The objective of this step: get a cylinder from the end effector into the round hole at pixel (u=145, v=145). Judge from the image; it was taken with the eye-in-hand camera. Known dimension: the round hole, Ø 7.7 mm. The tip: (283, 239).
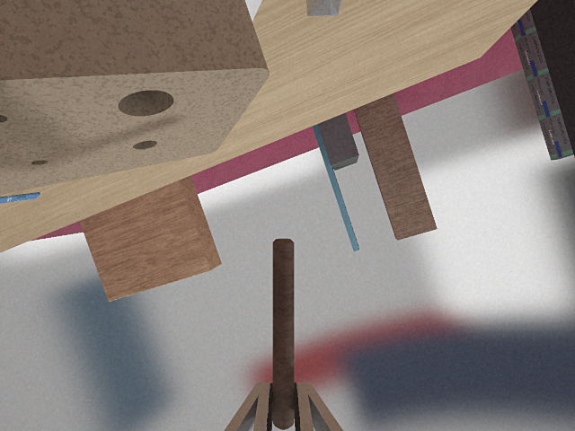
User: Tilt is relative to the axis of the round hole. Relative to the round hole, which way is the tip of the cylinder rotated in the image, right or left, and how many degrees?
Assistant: Right, 19 degrees
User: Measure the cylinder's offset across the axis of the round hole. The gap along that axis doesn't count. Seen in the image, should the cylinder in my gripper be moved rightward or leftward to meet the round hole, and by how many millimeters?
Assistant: Leftward, 31.2 mm
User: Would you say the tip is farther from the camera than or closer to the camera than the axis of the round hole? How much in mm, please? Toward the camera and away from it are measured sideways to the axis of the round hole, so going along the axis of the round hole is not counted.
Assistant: 19.6 mm closer
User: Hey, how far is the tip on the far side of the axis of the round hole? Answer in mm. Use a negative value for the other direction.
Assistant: -19.6
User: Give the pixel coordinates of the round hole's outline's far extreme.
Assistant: (148, 148)
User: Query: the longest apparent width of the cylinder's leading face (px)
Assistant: 15
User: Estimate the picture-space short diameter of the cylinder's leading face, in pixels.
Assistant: 1
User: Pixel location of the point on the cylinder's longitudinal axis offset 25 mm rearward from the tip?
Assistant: (283, 321)
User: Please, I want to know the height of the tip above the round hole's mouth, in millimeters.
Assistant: 44.3
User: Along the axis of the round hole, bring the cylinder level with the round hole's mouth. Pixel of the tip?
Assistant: (235, 98)
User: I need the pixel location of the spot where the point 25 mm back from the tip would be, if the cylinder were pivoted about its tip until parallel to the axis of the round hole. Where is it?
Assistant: (309, 316)
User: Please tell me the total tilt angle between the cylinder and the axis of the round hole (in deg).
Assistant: 19
